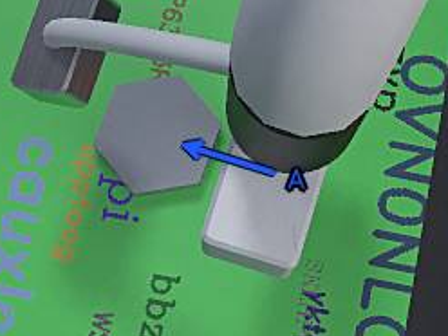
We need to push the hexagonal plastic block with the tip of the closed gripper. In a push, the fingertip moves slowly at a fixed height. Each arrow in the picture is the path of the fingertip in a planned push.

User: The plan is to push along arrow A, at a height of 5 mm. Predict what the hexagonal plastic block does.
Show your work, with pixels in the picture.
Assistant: The push goes from (272, 172) to (185, 145).
In the picture, it goes mostly left.
The center of mass is at (157, 135).
The push's line passes through the center of mass.
Pushing left, through the center of mass, slides it with almost no turn.
Answer: It slides along with almost no turn.
